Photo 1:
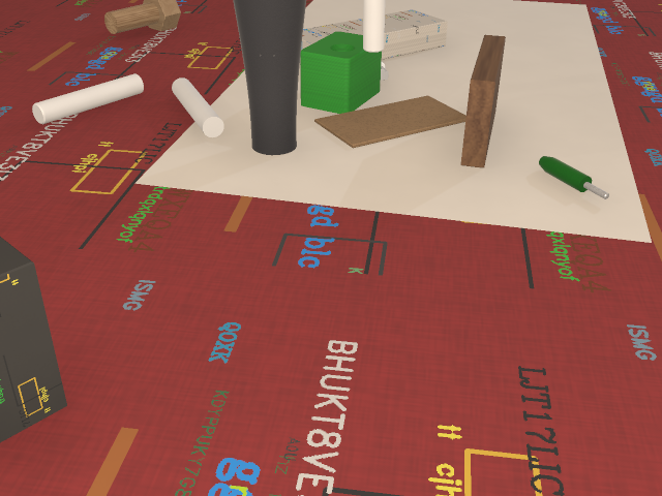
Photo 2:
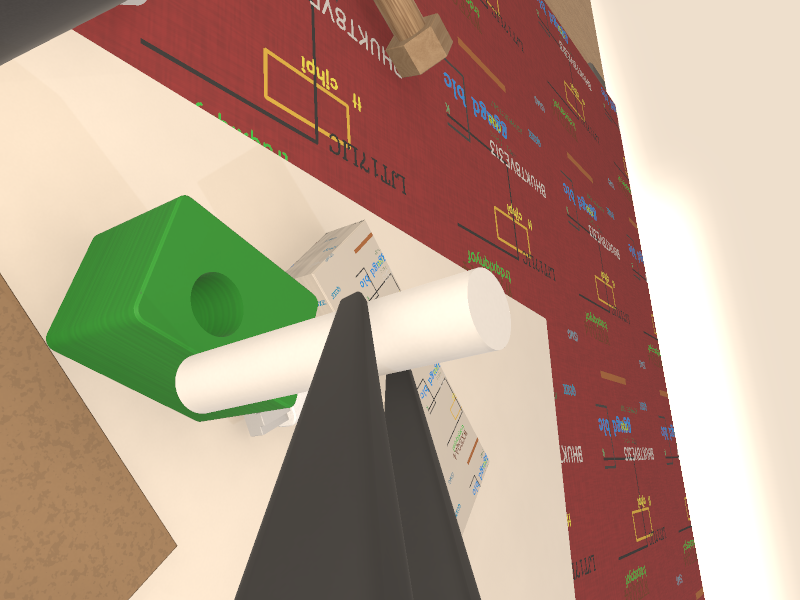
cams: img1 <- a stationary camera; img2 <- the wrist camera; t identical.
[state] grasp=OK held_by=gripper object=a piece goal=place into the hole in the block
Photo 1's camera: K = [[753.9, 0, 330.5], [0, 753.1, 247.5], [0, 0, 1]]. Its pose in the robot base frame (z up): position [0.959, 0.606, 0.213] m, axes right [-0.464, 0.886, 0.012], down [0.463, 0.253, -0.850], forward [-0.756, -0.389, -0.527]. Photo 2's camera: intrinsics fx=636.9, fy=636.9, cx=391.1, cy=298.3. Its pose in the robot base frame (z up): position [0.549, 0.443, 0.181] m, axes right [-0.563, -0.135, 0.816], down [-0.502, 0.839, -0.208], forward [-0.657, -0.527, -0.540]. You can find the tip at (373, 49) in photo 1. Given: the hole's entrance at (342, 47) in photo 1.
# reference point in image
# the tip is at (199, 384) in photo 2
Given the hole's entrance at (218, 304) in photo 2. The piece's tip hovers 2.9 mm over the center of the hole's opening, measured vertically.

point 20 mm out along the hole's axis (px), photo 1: (343, 21)
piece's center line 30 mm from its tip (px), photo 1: (374, 8)
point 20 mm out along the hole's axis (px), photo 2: (268, 289)
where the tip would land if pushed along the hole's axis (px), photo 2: (191, 385)
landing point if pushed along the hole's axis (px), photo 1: (373, 52)
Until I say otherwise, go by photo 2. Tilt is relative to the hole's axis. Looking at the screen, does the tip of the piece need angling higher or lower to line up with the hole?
Higher
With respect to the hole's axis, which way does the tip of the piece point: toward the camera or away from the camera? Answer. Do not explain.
away
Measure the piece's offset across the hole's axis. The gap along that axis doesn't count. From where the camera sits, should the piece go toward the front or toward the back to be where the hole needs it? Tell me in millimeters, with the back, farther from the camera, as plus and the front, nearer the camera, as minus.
+16 mm
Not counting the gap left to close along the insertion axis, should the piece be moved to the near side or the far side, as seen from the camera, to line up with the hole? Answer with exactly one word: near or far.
far
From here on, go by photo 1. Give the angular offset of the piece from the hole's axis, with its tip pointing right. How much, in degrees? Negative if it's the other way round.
+1
